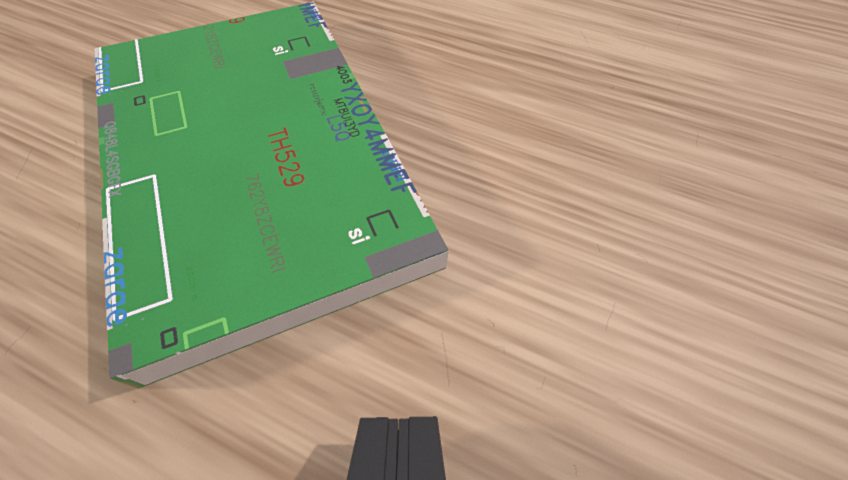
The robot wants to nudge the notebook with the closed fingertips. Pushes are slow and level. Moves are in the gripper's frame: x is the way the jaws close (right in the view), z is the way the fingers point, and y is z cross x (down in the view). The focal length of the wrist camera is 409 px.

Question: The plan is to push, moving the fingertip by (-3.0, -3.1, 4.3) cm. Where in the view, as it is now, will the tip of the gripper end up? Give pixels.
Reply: (299, 240)

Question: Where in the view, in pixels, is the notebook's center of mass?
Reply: (248, 144)

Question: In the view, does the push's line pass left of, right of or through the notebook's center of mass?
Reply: Through it

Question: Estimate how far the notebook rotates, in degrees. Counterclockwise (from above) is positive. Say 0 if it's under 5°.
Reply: 0
